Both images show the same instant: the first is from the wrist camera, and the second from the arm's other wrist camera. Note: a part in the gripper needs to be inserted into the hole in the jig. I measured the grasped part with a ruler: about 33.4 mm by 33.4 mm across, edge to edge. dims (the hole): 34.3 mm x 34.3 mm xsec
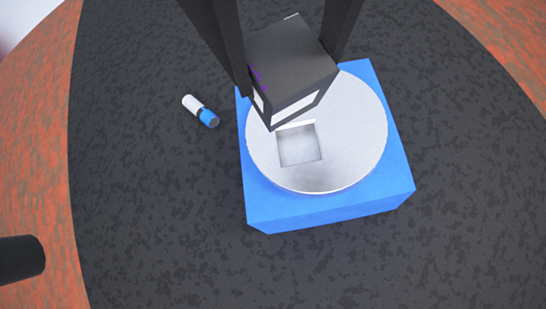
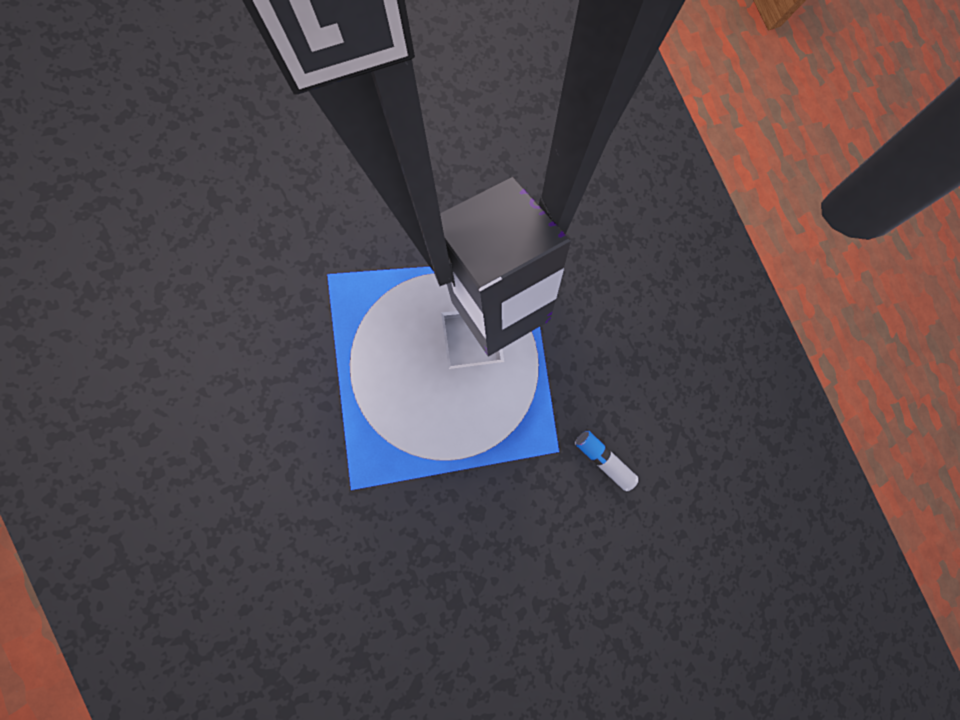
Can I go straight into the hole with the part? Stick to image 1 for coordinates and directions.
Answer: Not yet. Tilt the part's top 9 degrees to the left and 19 degrees away from the viewer, pivoting on its bottom. Twist it 22 degrees clockwise, as seen from its top. Shift the part 2.6 mm to the right. Then guide it straight in.
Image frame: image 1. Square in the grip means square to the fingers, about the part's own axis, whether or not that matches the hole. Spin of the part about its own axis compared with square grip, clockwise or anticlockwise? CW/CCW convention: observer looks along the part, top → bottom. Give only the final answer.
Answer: Anticlockwise
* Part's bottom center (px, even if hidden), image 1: [279, 96]
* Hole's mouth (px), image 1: [297, 143]
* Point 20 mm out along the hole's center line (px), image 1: [294, 132]
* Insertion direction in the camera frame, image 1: [0.19, 0.37, 0.91]
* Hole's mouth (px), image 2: [473, 337]
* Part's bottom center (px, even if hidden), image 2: [499, 312]
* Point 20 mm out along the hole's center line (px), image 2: [477, 332]
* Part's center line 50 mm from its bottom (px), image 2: [497, 238]
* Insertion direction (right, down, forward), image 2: [-0.17, 0.09, 0.98]
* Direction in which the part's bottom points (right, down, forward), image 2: [0.06, 0.37, 0.93]
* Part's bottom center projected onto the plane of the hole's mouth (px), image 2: [476, 336]
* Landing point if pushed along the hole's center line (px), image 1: [294, 144]
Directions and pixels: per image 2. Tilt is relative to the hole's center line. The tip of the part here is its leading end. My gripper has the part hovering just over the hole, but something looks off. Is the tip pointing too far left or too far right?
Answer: Too far right.
